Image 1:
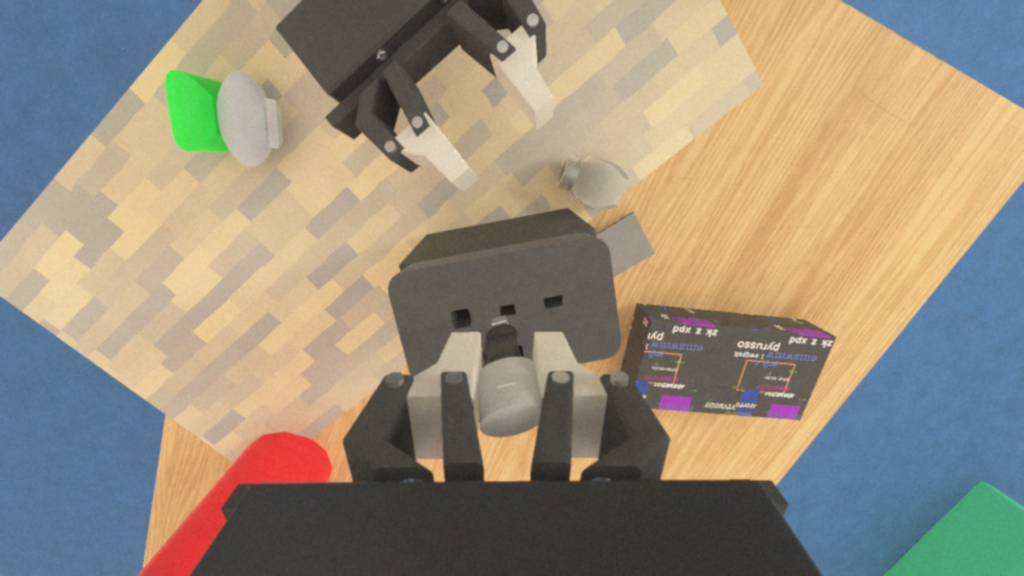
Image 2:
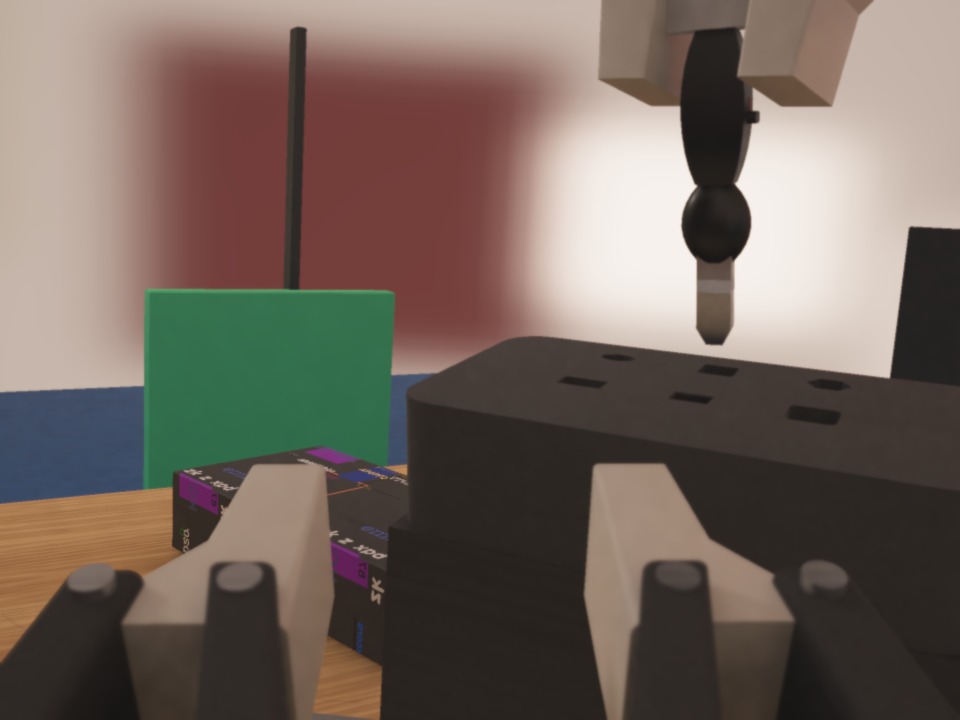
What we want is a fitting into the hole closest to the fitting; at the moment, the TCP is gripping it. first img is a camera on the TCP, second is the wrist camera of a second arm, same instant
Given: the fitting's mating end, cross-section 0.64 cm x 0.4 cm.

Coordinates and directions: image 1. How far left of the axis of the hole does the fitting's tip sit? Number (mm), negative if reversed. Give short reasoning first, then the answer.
Tip at (499, 319), hole at (507, 310)
Gap along the axis ≈ 11.1 mm
Pushed straight in, it lands at (499, 312)
Its miss has a component of 7.5 px left
Scale that way ≈ 2.09 px/mm
Offset = 7.5 / 2.09 = 3.6 mm
=> 3.6
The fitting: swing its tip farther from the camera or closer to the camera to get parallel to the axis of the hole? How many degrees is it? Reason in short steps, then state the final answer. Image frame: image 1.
If it were straight, the fitting would be seen about 18° from end-on
It's seen about 17° from end-on
Its rear end leans 18 - 17 = 1° closer to the camera, so its tip points farther from the camera
=> 1° closer
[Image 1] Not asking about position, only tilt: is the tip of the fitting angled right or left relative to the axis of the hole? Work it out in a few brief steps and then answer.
Tip at (499, 319)
50 mm back along its center line: (505, 363)
If it were straight, that would be at (496, 366)
The difference has a component of 8.6 px right
At about 3.11 px/mm, that's 8.6 / 3.11 = 2.8 mm
Its rear end leans asin(2.8 / 50) = 3° that way, so its tip points left
=> left
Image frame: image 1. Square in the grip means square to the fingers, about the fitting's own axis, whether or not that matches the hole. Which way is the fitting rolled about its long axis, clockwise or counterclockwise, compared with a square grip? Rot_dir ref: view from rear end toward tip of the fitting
counterclockwise
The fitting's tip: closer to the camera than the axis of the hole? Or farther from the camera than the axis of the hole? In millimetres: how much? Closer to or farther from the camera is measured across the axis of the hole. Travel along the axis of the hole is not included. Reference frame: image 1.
1.0 mm farther
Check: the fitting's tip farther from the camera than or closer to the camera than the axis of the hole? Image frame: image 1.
farther
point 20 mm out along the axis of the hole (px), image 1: (507, 323)
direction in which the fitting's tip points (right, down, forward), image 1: [-0.07, -0.20, 0.98]
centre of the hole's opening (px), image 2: (691, 397)
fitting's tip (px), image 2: (714, 344)
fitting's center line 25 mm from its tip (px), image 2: (716, 211)
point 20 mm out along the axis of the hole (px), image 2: (698, 296)
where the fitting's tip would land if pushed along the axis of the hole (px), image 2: (710, 400)
